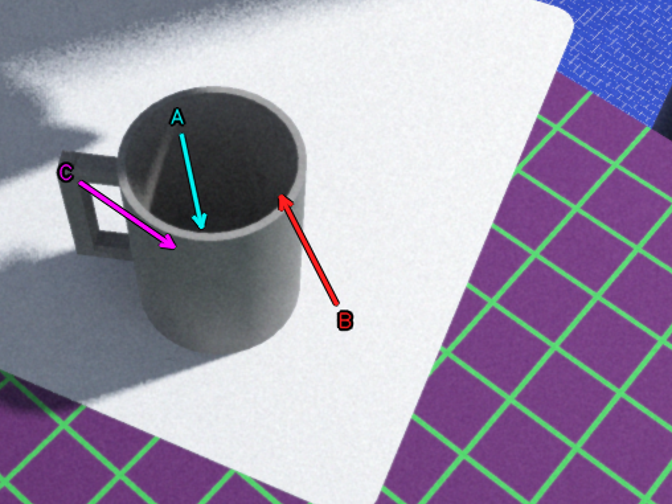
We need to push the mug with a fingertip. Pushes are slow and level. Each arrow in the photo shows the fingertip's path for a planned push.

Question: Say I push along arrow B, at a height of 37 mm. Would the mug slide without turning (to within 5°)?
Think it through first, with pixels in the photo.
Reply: The push goes from (336, 303) to (281, 197).
In the photo, it goes mostly up.
The center of mass is at (203, 232). Projected to the push's height, it's at (203, 240).
The push's line passes right of the center of mass.
Pushing up, right of the center of mass, turns it counterclockwise.
Answer: No.
